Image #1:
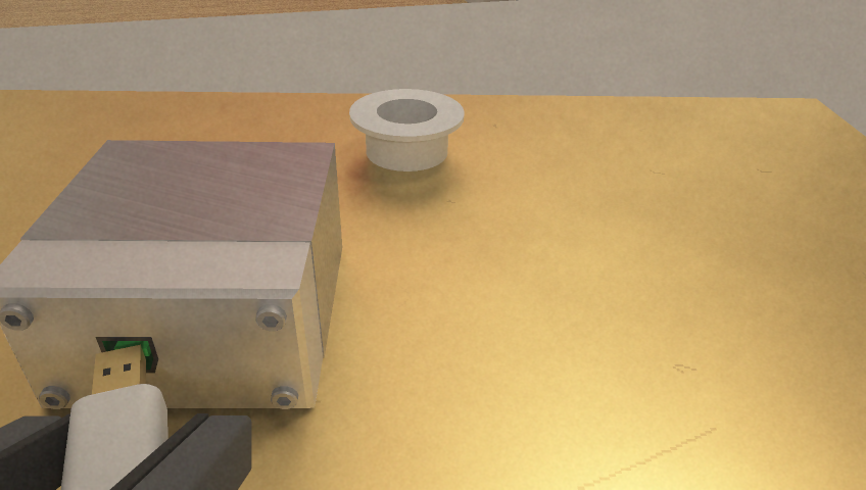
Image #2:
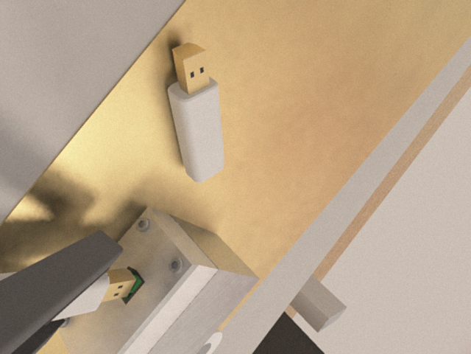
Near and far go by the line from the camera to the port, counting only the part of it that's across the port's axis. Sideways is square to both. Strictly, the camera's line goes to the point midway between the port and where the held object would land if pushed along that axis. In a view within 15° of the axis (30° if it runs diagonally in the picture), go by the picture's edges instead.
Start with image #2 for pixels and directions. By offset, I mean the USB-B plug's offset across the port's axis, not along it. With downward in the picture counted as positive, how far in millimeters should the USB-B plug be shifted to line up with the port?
+0.9 mm

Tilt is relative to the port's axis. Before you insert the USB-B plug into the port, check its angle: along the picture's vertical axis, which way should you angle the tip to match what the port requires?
Down

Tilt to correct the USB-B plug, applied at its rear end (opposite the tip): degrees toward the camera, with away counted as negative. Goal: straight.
12.4°

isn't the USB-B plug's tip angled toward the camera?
yes

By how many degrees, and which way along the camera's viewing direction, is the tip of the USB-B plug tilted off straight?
12.4° toward the camera
